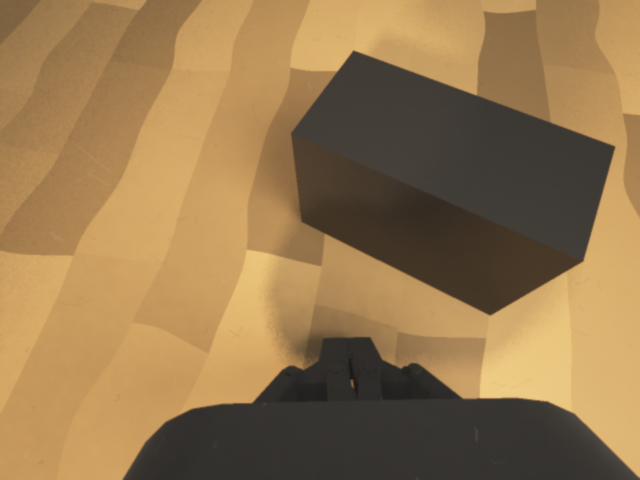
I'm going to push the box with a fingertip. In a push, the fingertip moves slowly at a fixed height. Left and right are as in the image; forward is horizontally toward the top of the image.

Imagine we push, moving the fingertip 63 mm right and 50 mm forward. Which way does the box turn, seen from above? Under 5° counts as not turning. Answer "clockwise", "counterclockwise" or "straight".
counterclockwise

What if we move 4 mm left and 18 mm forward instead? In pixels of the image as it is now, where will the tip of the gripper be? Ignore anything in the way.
(337, 306)

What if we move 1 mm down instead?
(346, 348)

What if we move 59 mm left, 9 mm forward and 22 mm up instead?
(192, 313)

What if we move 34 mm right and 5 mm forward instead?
(426, 335)
